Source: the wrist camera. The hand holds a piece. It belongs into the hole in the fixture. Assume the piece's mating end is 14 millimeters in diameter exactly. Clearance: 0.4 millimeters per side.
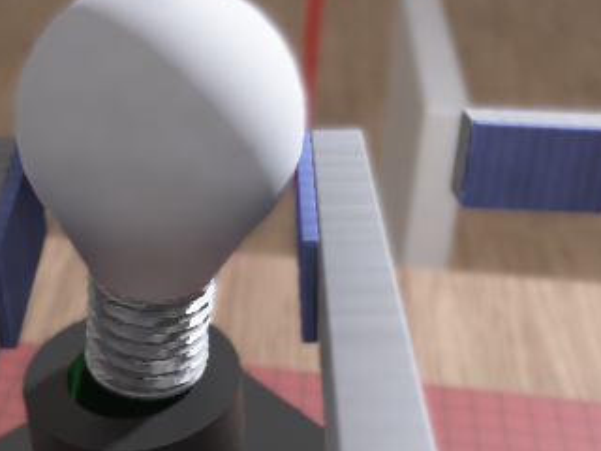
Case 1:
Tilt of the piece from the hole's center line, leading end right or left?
Left
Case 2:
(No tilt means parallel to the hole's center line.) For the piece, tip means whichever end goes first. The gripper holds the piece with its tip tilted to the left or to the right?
The tip is tilted to the left.
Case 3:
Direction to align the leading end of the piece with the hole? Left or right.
Left
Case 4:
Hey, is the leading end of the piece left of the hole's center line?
No
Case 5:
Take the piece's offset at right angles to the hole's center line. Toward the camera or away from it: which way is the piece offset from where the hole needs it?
Away
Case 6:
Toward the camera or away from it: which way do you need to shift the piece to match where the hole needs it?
Toward
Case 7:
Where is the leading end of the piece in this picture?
x=146, y=361
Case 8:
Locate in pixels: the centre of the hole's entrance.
x=132, y=373
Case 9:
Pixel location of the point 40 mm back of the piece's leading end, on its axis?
x=166, y=37
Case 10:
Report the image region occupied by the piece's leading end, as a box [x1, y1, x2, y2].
[86, 324, 205, 401]
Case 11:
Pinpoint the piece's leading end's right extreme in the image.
x=205, y=359
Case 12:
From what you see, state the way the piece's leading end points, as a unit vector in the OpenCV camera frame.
[-0.10, 0.84, 0.53]
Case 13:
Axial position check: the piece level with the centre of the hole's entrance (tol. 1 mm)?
Yes
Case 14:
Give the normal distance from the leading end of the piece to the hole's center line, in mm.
2 mm
